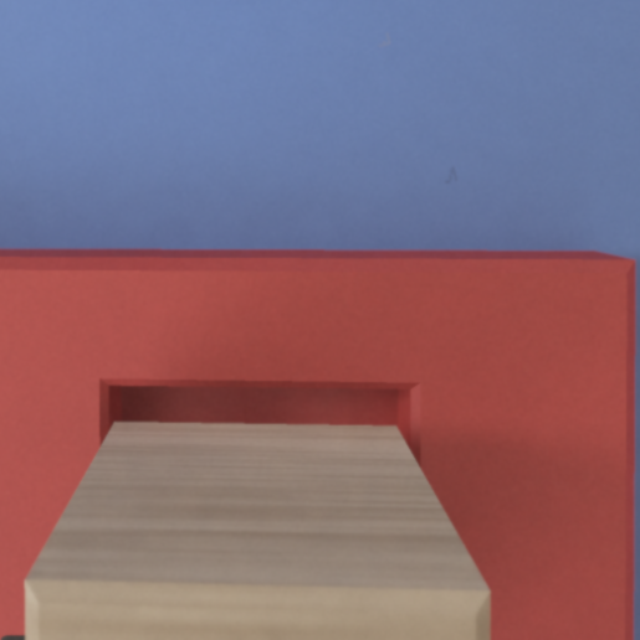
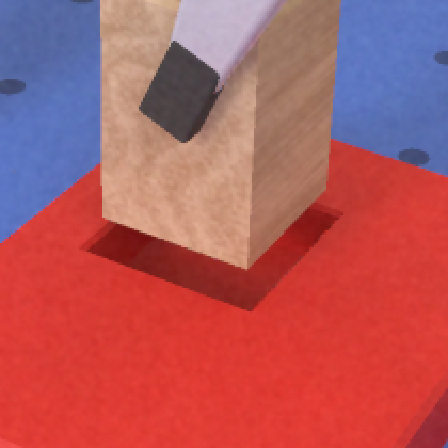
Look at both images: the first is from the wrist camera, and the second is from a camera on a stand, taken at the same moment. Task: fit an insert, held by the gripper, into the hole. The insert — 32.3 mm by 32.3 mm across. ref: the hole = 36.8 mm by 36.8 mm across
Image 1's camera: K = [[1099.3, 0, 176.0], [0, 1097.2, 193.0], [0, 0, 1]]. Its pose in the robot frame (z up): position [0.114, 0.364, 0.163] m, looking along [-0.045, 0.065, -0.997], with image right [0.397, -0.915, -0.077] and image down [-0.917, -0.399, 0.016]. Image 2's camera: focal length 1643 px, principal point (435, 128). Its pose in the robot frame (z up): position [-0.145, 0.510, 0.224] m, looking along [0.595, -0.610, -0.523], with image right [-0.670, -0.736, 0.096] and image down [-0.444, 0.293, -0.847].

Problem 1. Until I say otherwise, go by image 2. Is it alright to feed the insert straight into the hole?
Yes. It's lined up and straight, so guide it straight in.
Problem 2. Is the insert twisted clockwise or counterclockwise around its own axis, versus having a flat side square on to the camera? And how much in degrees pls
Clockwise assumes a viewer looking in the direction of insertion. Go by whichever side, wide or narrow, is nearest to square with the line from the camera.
Clockwise, 29°
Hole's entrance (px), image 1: (258, 539)
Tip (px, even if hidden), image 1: (254, 559)
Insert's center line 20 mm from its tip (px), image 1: (254, 630)
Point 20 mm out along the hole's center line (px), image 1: (257, 603)
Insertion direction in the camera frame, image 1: [0.08, -0.02, 1.00]
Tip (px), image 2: (216, 207)
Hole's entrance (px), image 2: (215, 229)
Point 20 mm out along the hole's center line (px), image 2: (217, 146)
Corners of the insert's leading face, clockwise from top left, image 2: (110, 221), (191, 151), (318, 194), (244, 269)
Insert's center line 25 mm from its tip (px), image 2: (220, 99)
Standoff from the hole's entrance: 6 mm
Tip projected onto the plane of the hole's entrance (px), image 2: (216, 231)
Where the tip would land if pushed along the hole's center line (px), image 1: (254, 543)
